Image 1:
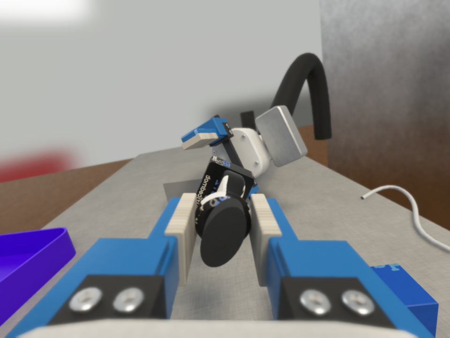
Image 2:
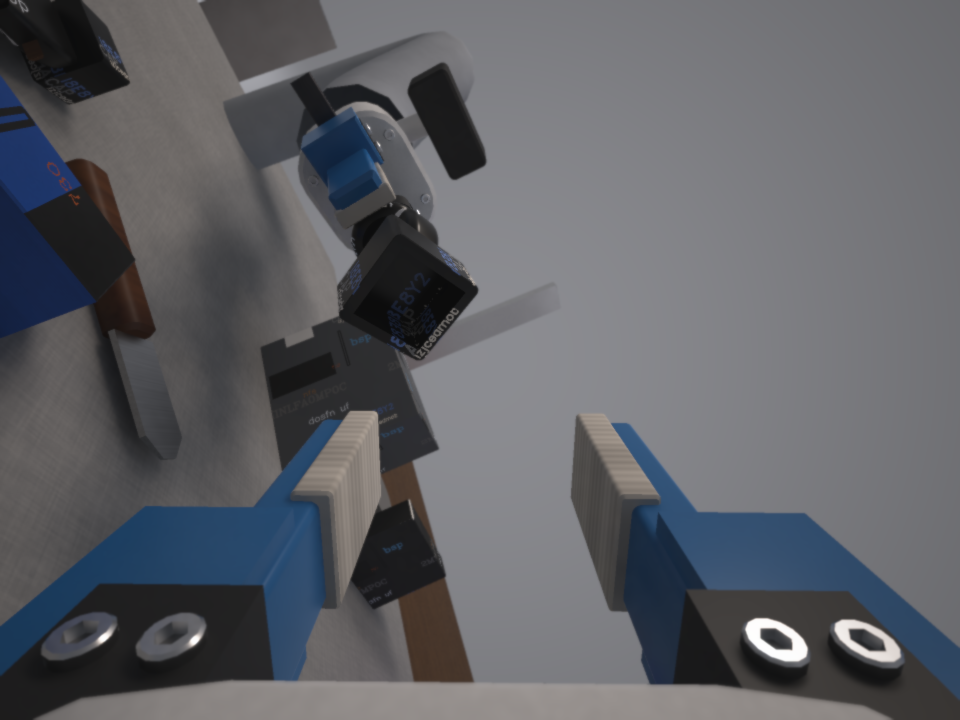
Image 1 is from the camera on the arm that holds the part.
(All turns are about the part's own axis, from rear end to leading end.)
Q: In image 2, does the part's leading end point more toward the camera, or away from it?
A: Toward
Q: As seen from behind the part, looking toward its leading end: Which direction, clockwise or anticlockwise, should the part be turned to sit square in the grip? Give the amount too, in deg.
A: Anticlockwise, 23 deg
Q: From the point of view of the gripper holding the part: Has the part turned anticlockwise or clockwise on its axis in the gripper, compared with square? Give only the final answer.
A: Clockwise
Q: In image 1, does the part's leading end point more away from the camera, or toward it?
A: Away
